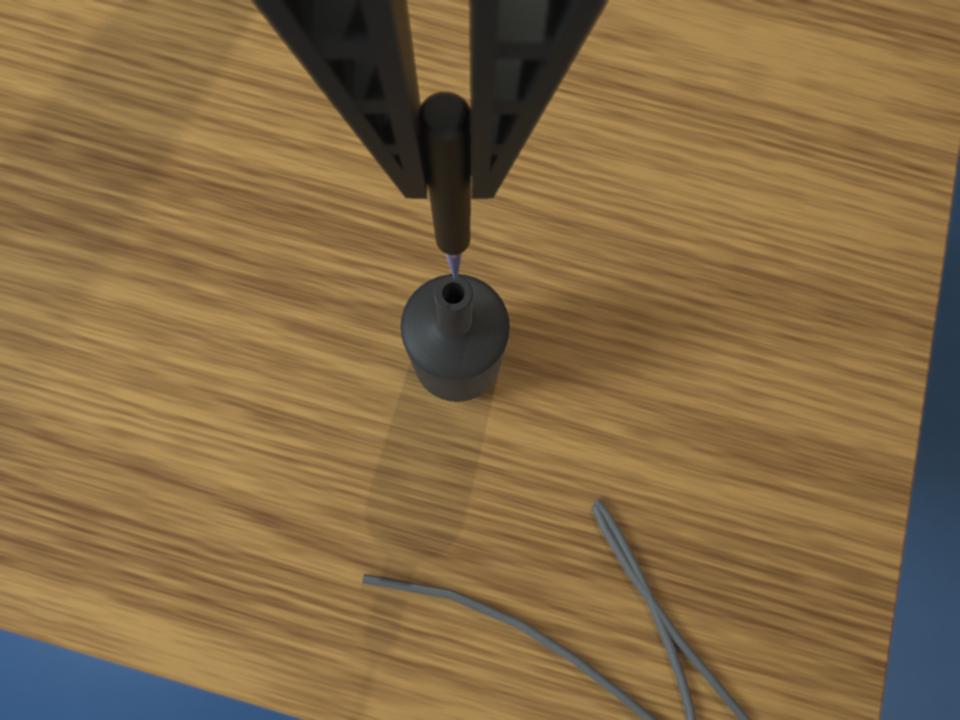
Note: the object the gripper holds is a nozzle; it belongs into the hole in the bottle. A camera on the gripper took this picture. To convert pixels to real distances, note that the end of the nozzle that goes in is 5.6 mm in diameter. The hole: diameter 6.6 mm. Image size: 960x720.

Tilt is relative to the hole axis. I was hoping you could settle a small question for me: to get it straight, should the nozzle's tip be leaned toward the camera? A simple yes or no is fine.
Yes

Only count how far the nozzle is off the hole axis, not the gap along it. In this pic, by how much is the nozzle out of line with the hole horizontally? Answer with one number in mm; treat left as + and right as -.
-1 mm

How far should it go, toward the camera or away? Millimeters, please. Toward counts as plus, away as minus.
+3 mm

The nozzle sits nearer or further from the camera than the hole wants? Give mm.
Further, 3 mm.
